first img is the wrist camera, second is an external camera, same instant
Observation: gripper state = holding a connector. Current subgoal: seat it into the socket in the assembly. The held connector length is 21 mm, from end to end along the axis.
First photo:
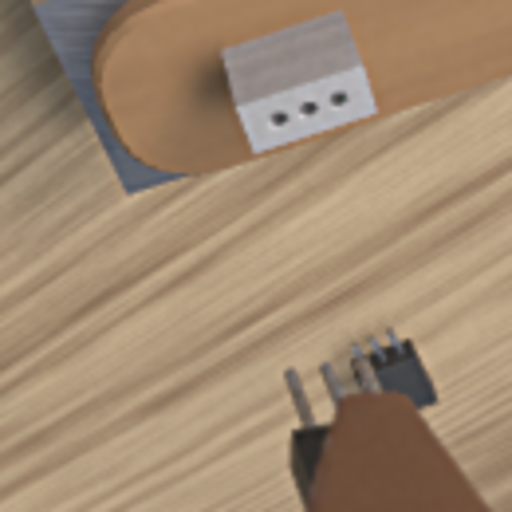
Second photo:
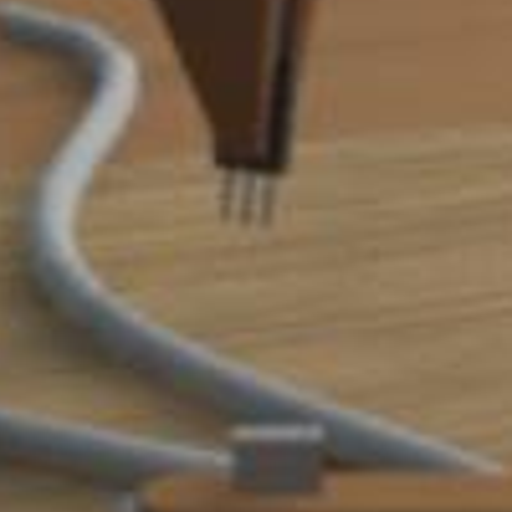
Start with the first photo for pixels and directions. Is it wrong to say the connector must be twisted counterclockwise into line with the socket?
No
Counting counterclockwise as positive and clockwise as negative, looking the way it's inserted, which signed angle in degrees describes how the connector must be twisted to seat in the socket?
18°
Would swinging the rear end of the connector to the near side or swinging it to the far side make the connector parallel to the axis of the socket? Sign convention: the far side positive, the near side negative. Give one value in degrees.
5
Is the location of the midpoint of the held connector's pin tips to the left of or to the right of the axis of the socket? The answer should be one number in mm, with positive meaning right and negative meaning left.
-4
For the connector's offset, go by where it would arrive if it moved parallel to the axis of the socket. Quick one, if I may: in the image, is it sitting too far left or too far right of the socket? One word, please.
left
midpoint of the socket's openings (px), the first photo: (308,110)
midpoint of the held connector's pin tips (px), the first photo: (326,367)
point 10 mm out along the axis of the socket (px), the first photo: (335,196)
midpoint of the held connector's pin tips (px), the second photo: (245,224)
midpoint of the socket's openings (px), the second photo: (278,431)
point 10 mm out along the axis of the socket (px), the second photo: (279,350)
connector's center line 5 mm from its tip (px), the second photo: (249,182)
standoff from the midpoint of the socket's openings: 25 mm
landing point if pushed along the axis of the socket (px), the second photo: (243,431)
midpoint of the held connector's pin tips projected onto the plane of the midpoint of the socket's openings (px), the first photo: (259,124)
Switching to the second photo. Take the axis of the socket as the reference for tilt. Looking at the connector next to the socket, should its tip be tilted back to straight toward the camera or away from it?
Its tip should be tilted back away from the camera.
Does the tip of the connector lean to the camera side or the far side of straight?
It leans to the camera side, by 5°.
